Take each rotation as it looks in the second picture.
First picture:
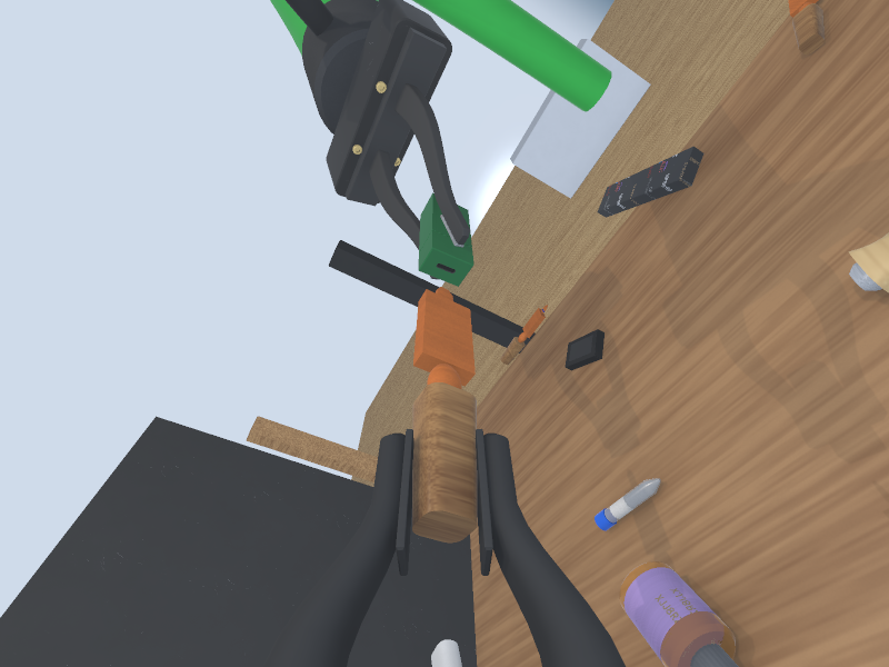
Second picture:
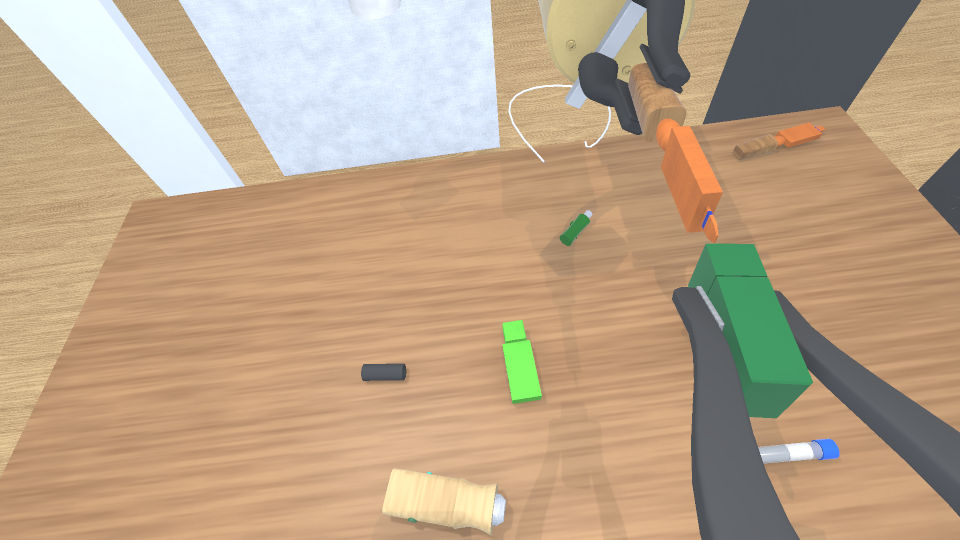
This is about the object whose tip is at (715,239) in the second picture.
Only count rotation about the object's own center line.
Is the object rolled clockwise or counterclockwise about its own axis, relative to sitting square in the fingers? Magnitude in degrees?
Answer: 29° counterclockwise

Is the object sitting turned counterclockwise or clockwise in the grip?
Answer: counterclockwise
